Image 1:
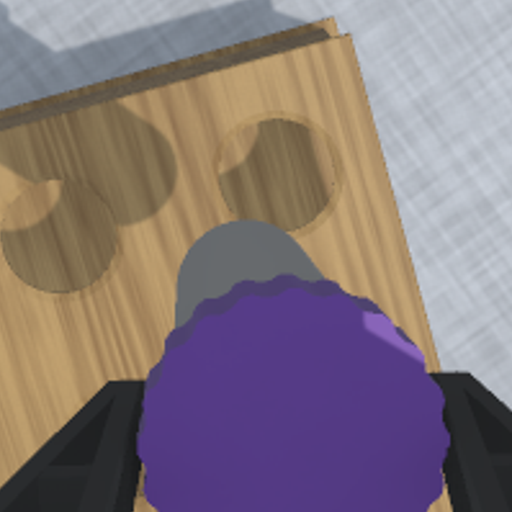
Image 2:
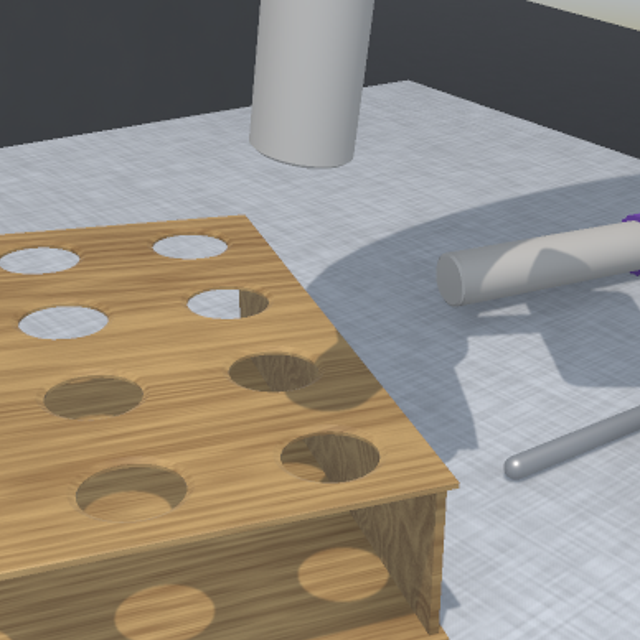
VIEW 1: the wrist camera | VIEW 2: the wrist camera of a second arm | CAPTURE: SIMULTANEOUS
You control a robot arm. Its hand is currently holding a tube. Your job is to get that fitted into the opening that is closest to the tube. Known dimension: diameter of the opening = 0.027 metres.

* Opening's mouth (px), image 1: (276, 176)
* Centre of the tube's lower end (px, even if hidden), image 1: (245, 288)
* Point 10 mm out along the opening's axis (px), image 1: (278, 184)
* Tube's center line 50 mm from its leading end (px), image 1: (259, 330)
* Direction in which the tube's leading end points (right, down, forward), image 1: [-0.07, -0.03, 1.00]
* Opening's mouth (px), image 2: (330, 452)
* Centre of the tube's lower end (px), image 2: (301, 151)
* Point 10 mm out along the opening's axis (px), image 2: (330, 421)
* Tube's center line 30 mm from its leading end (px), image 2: (315, 24)
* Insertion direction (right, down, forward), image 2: [-0.09, 0.84, 0.53]
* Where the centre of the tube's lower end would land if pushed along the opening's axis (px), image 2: (306, 438)
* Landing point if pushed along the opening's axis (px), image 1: (242, 203)

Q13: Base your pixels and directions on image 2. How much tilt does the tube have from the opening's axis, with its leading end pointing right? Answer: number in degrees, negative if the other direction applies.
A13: -7

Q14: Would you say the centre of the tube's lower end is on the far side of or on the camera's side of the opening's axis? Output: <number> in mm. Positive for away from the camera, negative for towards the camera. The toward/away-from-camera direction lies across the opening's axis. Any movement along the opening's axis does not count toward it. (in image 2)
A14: +7.6

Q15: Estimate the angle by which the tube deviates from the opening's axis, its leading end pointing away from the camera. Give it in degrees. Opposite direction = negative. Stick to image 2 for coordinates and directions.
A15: +1

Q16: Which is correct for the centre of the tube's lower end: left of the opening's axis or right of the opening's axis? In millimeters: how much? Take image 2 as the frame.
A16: Left, 6.5 mm

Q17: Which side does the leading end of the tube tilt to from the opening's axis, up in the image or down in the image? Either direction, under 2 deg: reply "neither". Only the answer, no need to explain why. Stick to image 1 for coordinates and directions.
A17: Down

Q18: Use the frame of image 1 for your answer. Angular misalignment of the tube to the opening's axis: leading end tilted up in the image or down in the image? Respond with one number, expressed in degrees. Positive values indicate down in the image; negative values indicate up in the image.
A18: +7
